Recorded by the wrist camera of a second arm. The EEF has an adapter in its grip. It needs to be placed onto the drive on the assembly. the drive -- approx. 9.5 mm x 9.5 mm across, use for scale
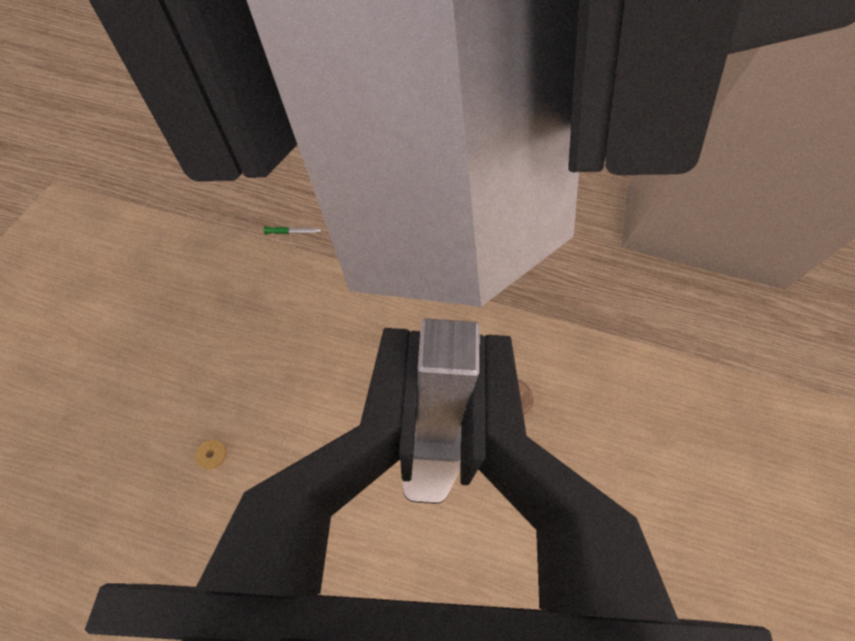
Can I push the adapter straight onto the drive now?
Not yet. Tilt the adapter's rear end 13° to the right and 16° toward the viewer, pivoting on its leading end. Roll it 16° clockwise, as seen from its rear end. Shift the adapter 2 mm to the right and 3 mm away from the viewer. Then slide it straight on.
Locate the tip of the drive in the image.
(449, 344)
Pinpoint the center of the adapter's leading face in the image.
(447, 231)
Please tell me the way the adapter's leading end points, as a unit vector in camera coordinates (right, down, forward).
[0.15, 0.71, 0.69]
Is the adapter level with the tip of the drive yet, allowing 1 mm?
No
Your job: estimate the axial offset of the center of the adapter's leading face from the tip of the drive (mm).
31 mm
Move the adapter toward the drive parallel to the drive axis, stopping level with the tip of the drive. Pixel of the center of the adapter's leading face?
(433, 359)
